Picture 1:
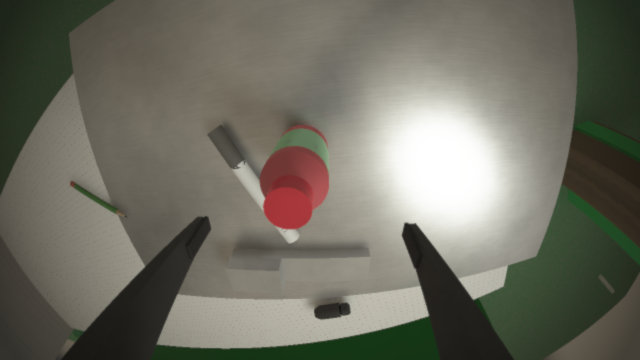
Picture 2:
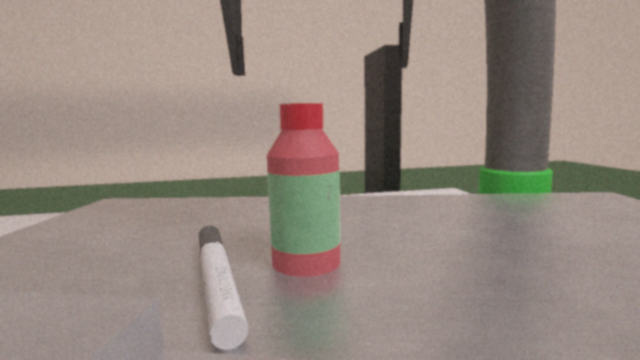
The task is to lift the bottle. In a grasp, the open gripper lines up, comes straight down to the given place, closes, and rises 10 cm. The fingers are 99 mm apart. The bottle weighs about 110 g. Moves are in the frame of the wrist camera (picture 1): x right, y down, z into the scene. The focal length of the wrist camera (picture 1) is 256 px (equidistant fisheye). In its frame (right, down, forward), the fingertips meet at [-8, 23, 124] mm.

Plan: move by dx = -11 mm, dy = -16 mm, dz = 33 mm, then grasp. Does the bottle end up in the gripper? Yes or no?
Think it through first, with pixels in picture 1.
Open fingertips: [215, 189] and [370, 193]
Their height above the table: 90 mm
Way in: clear.
The fingers overlap it by 17 mm from their tips.
Width at the pads: 27 mm
Once gripped, the pads press on it head-on.
Weight: about 110 g
Center of mass: [298, 168], 2 mm horizontally from the middle of where it's gripped
The pads can hold that.
Answer: Yes
